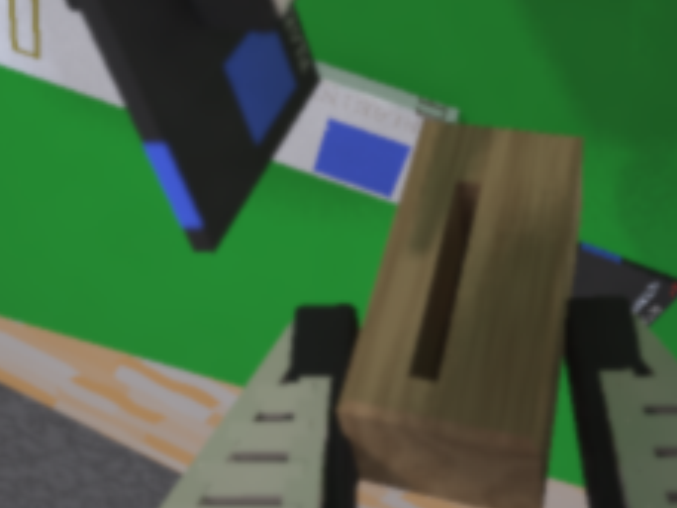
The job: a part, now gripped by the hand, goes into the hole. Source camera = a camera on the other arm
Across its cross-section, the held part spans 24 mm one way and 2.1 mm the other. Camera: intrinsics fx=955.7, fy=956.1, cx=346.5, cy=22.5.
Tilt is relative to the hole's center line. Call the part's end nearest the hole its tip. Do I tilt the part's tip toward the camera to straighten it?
No.
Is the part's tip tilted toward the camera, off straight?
Yes.
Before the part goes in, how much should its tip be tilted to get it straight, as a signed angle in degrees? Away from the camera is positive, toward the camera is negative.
+13.6°
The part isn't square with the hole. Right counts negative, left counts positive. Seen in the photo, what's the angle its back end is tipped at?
5.6°
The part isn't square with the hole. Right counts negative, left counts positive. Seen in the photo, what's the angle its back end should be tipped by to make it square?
-5.6°
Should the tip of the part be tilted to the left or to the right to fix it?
The tip should be tilted to the left.
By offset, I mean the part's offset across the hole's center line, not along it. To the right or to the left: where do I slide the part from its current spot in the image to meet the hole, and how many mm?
To the right, 15 mm
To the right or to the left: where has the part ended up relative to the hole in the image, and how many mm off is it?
To the left, 15 mm
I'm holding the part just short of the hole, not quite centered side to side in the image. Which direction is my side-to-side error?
Leftward.
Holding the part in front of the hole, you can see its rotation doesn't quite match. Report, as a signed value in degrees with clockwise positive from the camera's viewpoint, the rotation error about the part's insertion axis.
+2.0 degrees
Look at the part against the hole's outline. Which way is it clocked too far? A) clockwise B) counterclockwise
A
